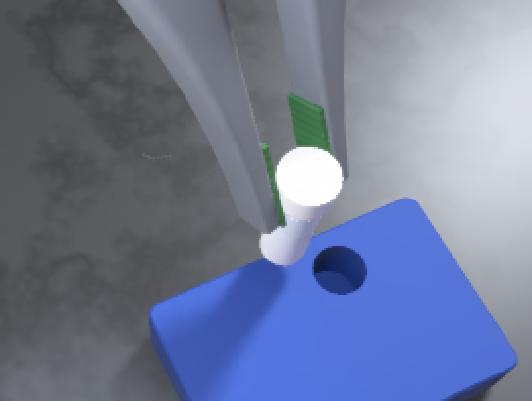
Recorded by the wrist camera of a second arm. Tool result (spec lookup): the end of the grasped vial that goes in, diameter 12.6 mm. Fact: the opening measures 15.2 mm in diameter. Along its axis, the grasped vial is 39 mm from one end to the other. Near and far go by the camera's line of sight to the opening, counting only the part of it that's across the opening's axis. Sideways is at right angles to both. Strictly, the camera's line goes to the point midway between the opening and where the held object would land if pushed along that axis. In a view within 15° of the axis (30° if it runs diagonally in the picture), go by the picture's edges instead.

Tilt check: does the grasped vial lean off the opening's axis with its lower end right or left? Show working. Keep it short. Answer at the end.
Lower end at (282, 246)
30 mm back along its center line: (302, 194)
If it were straight, that would be at (297, 189)
The difference has a component of 6.3 px right
At about 4.18 px/mm, that's 6.3 / 4.18 = 1.5 mm
Its upper end leans asin(1.5 / 30) = 3° that way, so its lower end points left
Final answer: Left
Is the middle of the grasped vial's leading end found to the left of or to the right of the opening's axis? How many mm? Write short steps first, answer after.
Lower end at (282, 246), opening at (339, 269)
Gap along the axis ≈ 7.2 mm
Pushed straight in, it lands at (279, 257)
Its miss has a component of 60.9 px left
Scale that way ≈ 3.59 px/mm
Offset = 60.9 / 3.59 = 17.0 mm
Final answer: Left, 17.0 mm
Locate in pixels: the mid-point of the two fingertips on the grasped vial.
(295, 199)
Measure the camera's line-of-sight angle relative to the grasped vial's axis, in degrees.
26°
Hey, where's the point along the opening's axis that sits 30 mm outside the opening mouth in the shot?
(362, 217)
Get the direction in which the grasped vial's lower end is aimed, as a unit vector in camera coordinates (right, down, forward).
[-0.03, 0.32, 0.95]
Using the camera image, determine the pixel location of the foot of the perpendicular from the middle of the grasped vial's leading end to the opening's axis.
(344, 258)
